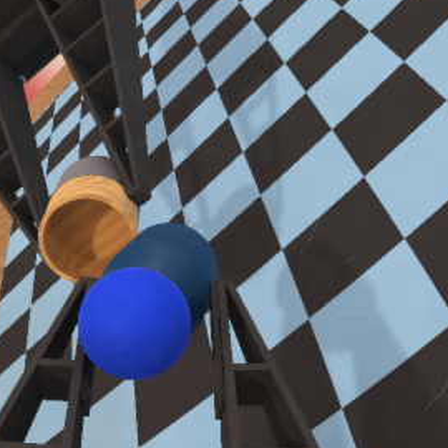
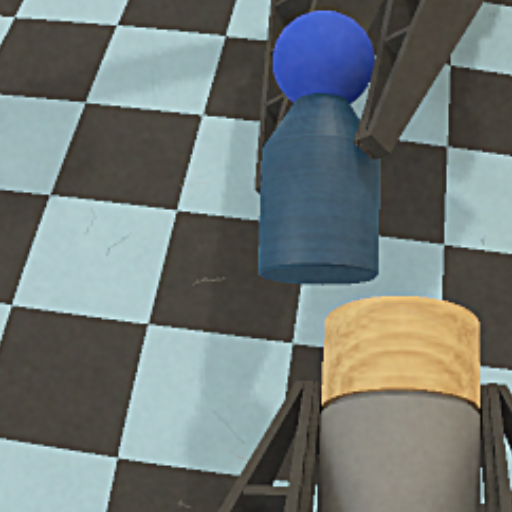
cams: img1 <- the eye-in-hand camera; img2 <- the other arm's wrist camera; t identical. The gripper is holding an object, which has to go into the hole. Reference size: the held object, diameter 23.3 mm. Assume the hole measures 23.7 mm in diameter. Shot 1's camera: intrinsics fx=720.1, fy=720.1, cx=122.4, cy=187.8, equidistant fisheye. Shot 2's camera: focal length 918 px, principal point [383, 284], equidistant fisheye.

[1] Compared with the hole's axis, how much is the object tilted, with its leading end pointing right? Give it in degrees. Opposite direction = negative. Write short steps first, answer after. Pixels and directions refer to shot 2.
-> Leading end at [318, 276]
50 mm back along its center line: [324, 36]
If it were straight, that would be at [330, 67]
The difference has a component of 5.2 px left
At about 4.71 px/mm, that's 5.2 / 4.71 = 1.1 mm
Its tail end leans asin(1.1 / 50) = 1° that way, so its leading end points right
Final answer: +1
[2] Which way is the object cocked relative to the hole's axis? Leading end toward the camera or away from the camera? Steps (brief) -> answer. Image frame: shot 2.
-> Leading end at [318, 276]
50 mm back along its center line: [324, 36]
If it were straight, that would be at [330, 67]
The difference has a component of 37.3 px toward the camera
At about 2.88 px/mm, that's 37.3 / 2.88 = 13.0 mm
Its tail end leans asin(13.0 / 50) = 15° that way, so its leading end points away from the camera
Final answer: Away
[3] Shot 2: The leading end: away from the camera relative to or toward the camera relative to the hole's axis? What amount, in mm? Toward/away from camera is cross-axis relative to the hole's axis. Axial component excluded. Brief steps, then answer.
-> Shot 2: leading end at [318, 276], hole at [402, 326]
Shot 1: leading end at [170, 269], hole at [87, 240]
Let g be the gap along the axis, d the offset away from shot 2's camera, and s the offset to the right in shot 2
s ≈ -15.5 mm
In shot 2 it looks 9.3 mm out along the axis: 0.93 g - 0.36 d - 0.02 s = 9.3
In shot 1 it looks 21.2 mm across the axis (right is positive): 0.84 d - 0.54 s = 21.2
Solving: g = 15.6 mm, d = 15.3 mm
Final answer: Away, 15.3 mm
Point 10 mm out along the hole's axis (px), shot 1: [83, 256]
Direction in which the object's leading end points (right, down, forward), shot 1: [0.21, -0.12, 0.97]
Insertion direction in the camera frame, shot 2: [-0.02, 0.92, -0.40]
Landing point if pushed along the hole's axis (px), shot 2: [314, 352]
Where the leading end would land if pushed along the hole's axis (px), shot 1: [169, 243]
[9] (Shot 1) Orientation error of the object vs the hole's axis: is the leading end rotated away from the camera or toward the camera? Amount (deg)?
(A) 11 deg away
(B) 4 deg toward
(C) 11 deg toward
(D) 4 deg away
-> A
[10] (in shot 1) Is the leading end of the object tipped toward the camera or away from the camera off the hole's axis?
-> Away
